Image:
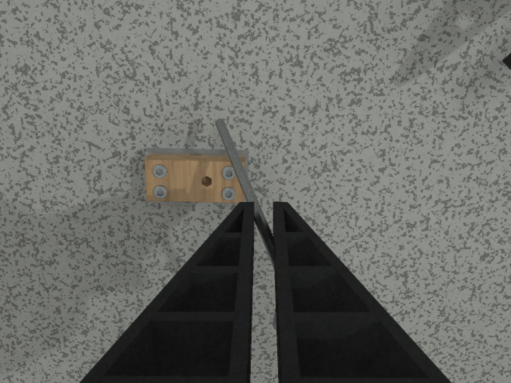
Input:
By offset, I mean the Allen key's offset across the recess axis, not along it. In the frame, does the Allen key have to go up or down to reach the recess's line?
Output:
It has to go down in the frame.
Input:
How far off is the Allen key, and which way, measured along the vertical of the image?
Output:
22 mm toward the top
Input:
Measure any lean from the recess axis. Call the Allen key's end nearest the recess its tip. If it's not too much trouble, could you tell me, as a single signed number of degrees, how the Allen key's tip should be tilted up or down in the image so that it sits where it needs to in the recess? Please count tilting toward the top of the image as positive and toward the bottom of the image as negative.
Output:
-29°
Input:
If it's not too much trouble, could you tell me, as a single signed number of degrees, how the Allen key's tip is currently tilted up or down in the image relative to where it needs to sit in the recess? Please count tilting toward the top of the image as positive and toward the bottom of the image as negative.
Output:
+29°
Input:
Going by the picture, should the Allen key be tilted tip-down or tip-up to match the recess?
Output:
tip-down
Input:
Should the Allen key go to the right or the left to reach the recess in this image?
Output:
The left
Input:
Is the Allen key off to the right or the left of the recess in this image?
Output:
The right
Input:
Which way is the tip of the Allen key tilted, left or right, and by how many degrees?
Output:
Left, 18 degrees
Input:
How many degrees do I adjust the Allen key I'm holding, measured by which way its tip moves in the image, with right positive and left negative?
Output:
18°
